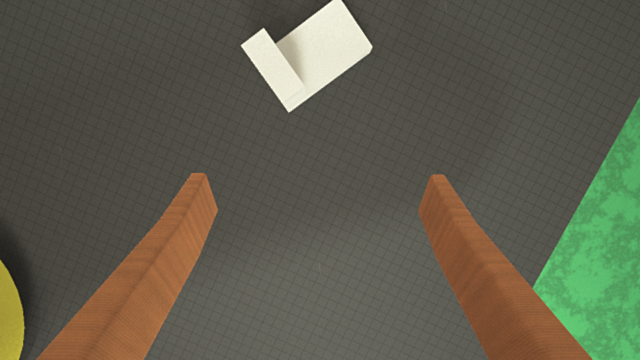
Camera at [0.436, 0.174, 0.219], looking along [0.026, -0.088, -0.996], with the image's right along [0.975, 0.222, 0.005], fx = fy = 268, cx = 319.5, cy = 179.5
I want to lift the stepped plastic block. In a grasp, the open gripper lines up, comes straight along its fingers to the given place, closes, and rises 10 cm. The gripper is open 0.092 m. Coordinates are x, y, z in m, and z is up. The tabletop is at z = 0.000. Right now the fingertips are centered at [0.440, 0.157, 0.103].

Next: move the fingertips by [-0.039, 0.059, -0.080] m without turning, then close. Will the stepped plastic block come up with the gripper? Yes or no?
Yes

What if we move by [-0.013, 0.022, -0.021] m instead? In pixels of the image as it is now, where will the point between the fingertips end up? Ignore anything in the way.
[303, 139]

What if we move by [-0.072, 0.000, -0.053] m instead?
[206, 156]

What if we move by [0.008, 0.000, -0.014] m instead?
[334, 193]

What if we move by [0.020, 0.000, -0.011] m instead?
[358, 200]

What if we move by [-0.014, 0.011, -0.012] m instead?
[294, 160]

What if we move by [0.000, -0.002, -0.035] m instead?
[317, 189]

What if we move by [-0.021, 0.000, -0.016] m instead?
[275, 180]

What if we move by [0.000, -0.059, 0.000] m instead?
[289, 319]
